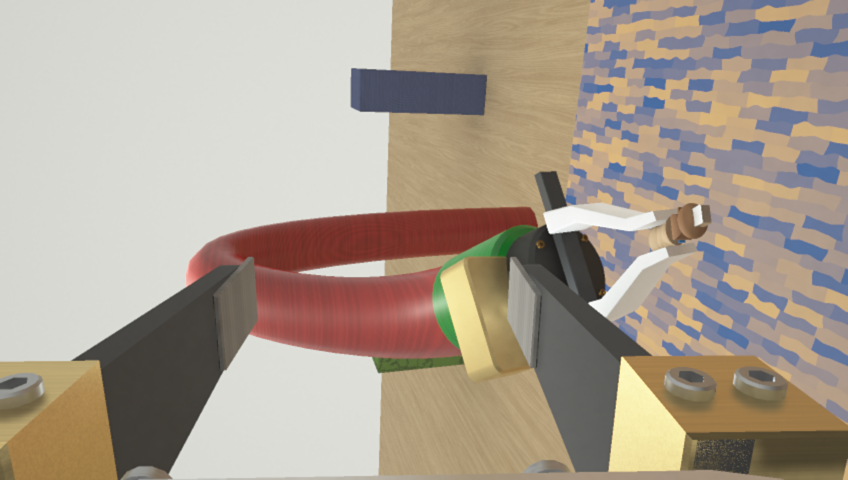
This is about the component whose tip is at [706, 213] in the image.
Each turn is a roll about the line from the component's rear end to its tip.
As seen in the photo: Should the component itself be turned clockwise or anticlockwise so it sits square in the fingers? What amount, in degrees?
15 degrees anticlockwise
